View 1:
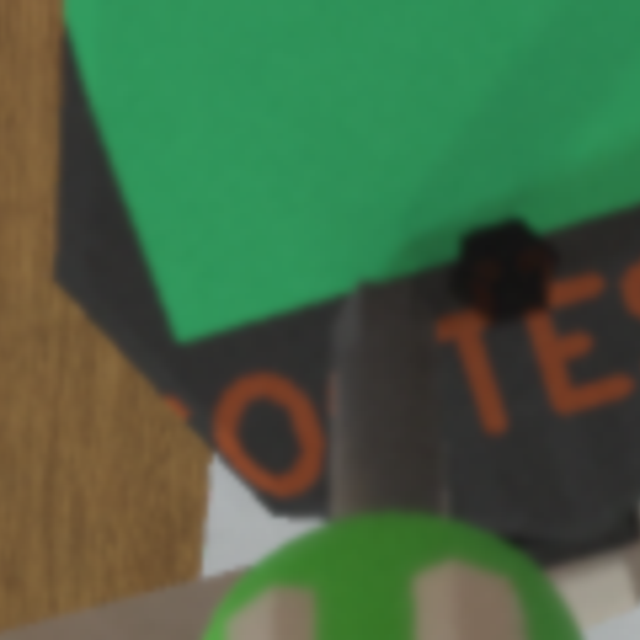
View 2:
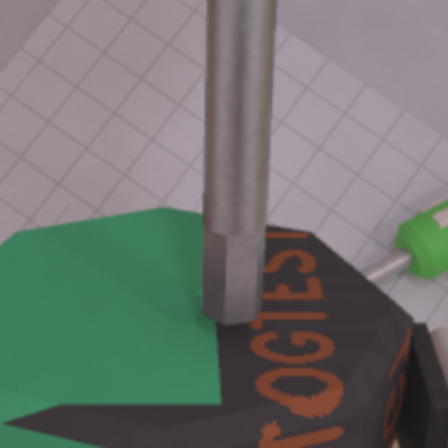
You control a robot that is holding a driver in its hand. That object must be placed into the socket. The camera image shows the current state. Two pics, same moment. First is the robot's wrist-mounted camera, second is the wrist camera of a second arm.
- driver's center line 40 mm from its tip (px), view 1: (392, 601)
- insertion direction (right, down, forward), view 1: [-0.02, -0.55, 0.83]
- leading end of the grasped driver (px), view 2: (232, 313)
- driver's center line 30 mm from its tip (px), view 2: (241, 14)
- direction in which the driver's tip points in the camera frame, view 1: [-0.02, -0.55, 0.83]
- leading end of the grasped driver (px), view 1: (385, 320)
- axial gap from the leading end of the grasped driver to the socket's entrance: 3 mm
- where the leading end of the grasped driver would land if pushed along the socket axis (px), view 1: (385, 304)
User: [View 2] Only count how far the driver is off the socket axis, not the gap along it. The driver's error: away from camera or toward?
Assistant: Toward the camera.
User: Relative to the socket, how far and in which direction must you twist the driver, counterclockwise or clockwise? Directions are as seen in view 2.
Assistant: Twist it 16° counterclockwise.
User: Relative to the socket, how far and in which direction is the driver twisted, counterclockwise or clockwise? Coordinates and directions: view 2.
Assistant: It's twisted 16° clockwise.
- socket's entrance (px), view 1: (506, 272)
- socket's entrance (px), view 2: (230, 300)
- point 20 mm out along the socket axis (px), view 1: (519, 396)
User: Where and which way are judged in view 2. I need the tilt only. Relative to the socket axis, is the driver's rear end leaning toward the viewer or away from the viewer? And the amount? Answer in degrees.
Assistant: 0°
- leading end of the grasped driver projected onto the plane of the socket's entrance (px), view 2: (231, 336)
